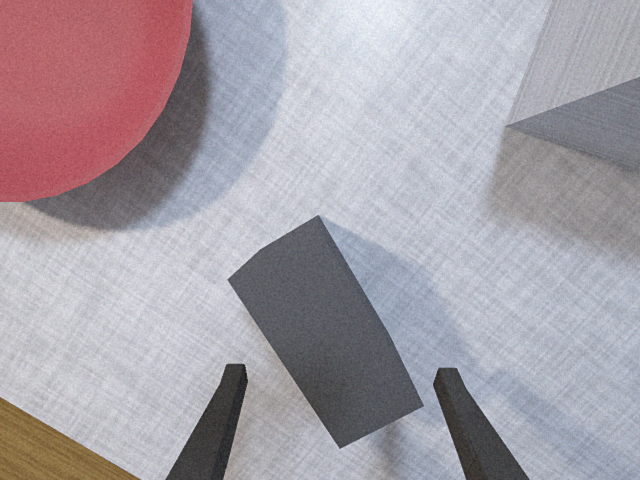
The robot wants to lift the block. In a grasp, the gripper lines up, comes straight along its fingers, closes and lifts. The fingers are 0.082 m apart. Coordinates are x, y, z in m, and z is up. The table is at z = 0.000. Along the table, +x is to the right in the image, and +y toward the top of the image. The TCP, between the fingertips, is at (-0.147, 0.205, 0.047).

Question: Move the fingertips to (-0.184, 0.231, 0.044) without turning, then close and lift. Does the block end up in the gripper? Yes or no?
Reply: No

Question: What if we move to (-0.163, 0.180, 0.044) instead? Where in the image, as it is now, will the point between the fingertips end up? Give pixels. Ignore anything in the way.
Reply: (304, 419)

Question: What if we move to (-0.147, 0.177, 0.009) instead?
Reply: (336, 377)
